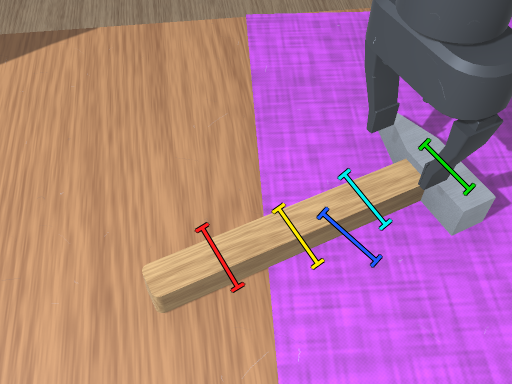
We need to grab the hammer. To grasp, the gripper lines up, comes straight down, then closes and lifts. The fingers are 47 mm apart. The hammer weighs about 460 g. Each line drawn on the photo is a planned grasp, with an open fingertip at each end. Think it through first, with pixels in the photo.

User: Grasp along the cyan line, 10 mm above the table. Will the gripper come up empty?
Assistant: Open fingertips: [344, 174] and [385, 224]
Way in: clear.
The fingers overlap it by 9 mm from their tips.
Width at the pads: 23 mm
Once gripped, the pads press on it head-on.
Weight: about 460 g
Center of mass: [418, 179], 41 mm horizontally from the middle of where it's gripped
The pads can hold that.
Answer: No
